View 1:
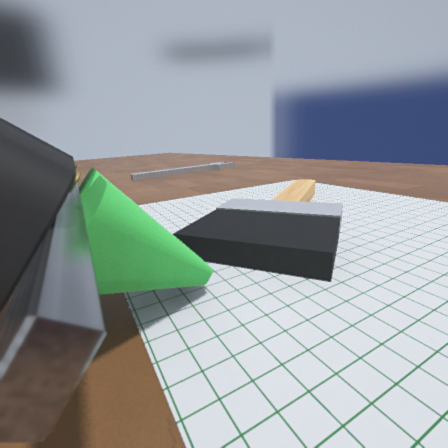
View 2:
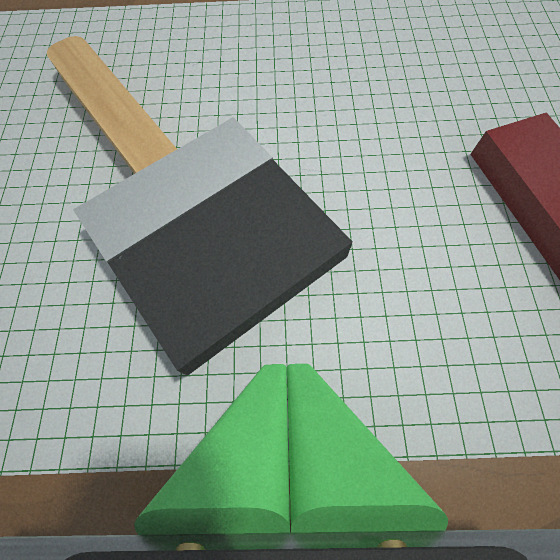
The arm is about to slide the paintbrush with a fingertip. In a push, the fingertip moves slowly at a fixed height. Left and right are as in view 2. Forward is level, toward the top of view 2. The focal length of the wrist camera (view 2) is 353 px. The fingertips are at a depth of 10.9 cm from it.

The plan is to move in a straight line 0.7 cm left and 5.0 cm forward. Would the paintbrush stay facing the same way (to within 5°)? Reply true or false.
false

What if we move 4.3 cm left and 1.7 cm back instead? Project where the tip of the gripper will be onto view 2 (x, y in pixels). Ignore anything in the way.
[142, 429]

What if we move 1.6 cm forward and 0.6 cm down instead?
[286, 323]

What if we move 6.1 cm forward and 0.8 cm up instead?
[285, 191]

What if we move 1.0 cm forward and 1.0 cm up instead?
[286, 329]
